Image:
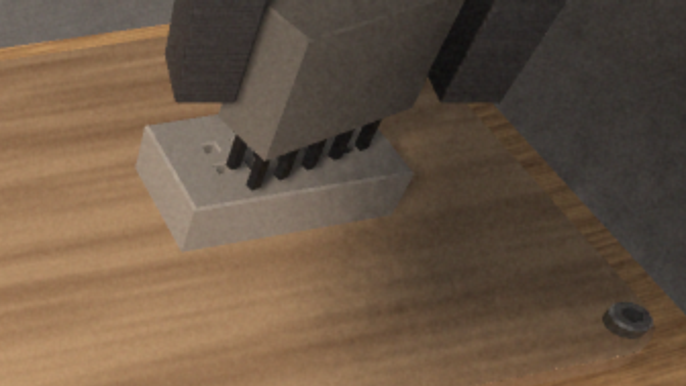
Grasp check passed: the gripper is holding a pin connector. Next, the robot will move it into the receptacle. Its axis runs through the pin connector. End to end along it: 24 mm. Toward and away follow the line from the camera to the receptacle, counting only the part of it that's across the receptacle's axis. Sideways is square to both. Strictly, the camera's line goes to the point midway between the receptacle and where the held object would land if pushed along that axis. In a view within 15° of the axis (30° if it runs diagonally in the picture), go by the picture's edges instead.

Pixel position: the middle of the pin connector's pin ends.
(297, 156)
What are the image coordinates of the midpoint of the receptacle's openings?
(277, 147)
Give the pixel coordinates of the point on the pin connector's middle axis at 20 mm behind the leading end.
(351, 24)
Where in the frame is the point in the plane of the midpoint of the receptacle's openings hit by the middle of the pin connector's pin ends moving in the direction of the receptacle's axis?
(292, 169)
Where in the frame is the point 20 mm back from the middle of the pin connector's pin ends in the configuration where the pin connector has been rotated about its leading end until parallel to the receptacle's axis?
(351, 23)
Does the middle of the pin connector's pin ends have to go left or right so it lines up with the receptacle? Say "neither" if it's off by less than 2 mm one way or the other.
left
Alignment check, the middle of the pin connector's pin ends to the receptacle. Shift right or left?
left
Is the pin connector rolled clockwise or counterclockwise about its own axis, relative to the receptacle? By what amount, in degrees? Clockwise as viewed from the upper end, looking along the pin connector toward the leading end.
counterclockwise, 12.7°
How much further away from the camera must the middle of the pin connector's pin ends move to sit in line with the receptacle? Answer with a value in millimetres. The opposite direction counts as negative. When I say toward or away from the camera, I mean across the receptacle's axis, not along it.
+4.2
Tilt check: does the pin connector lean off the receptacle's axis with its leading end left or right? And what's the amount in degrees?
right, 0.1°
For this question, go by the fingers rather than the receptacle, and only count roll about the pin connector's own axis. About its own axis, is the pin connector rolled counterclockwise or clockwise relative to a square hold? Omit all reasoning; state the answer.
counterclockwise
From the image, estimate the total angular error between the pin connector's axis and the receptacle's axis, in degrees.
0.4°
